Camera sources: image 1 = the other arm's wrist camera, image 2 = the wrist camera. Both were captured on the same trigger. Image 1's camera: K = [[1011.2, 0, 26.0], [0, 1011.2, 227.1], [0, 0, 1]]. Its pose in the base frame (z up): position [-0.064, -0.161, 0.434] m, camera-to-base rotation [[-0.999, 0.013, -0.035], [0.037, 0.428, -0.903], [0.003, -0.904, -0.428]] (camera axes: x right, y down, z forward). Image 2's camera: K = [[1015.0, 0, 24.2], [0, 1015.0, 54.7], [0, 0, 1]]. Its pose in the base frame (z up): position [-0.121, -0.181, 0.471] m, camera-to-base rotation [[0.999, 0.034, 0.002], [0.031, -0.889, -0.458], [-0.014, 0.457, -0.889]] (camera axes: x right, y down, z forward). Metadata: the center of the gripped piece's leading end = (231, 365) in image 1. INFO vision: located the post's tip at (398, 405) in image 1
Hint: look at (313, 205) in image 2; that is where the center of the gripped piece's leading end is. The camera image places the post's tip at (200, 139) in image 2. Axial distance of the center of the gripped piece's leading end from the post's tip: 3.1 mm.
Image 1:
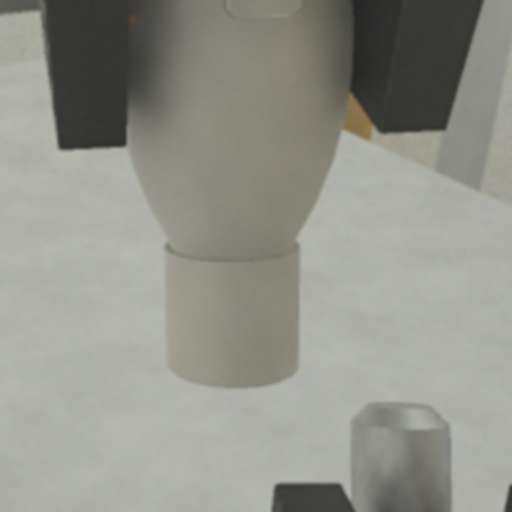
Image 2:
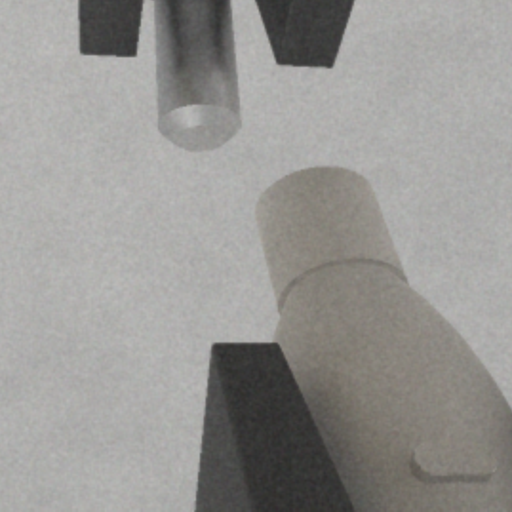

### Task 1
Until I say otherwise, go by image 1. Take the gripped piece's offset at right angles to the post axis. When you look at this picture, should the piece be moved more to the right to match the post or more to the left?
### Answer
right
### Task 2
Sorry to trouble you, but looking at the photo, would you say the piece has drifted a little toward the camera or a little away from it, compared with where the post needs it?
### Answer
away
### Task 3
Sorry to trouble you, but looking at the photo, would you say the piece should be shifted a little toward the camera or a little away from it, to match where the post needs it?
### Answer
toward
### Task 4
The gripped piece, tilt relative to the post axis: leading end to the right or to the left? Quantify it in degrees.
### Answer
Left, 1°
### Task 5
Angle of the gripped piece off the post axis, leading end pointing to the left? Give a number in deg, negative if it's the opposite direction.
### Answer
1
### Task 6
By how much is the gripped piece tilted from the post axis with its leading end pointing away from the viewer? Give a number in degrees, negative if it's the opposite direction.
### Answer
16
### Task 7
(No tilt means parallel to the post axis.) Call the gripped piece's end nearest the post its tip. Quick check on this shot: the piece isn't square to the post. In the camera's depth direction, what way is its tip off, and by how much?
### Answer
Away from the camera, 16°
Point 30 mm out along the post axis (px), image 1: (392, 89)
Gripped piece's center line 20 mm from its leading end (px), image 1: (230, 171)
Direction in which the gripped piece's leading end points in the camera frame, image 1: [0.05, 0.98, 0.21]
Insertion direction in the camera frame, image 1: [0.00, 1.00, -0.06]
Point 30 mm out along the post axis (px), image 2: (217, 428)
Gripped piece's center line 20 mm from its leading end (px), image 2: (362, 362)
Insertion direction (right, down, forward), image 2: [0.05, -0.83, 0.56]
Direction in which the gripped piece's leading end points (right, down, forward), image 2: [-0.02, -0.65, 0.76]
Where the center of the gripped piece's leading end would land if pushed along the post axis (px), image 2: (310, 180)
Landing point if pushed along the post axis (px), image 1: (232, 396)
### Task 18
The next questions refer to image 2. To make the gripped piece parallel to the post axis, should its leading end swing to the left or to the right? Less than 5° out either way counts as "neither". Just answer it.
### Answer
Right
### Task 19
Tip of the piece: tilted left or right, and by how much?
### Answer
Left by 7°
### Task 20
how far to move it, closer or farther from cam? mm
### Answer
closer, 11.4 mm
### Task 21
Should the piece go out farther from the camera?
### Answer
No
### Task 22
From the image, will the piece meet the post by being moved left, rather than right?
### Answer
Yes
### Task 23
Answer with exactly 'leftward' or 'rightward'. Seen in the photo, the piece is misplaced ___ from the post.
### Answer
rightward
